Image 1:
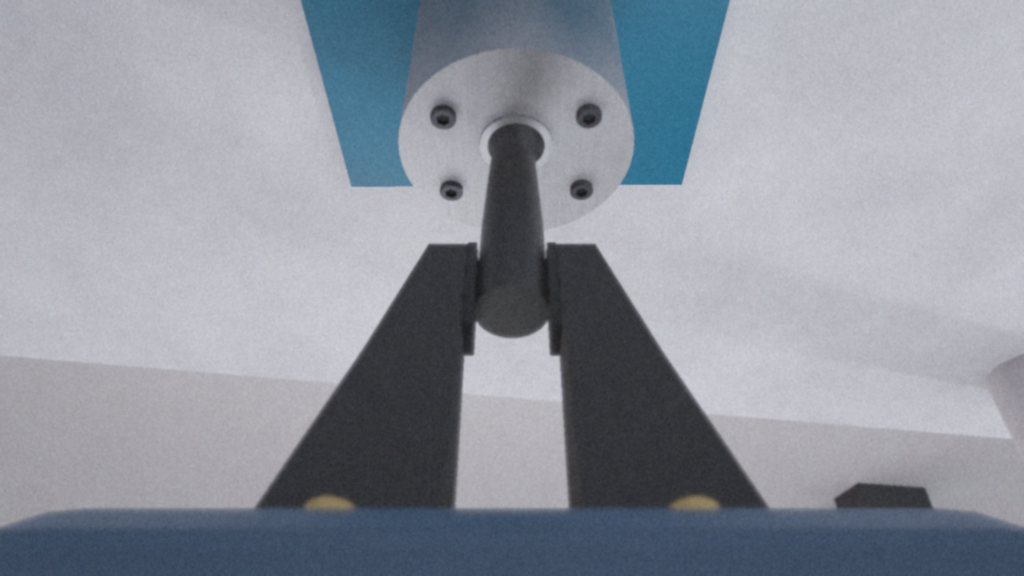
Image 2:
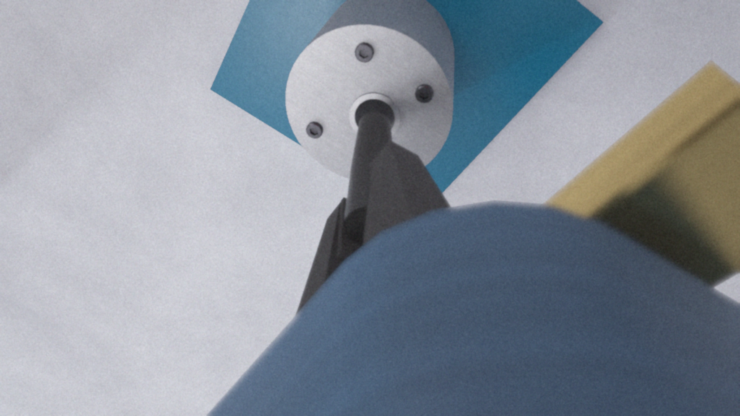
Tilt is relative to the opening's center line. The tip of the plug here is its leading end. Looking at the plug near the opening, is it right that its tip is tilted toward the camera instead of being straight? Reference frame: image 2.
Yes

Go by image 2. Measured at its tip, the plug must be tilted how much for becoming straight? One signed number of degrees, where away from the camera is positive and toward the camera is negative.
+2°

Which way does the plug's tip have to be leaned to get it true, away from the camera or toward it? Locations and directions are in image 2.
Away

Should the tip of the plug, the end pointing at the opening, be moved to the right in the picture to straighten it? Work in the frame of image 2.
Yes

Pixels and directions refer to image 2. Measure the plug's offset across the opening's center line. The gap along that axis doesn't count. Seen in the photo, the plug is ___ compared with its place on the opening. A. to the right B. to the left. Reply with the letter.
A
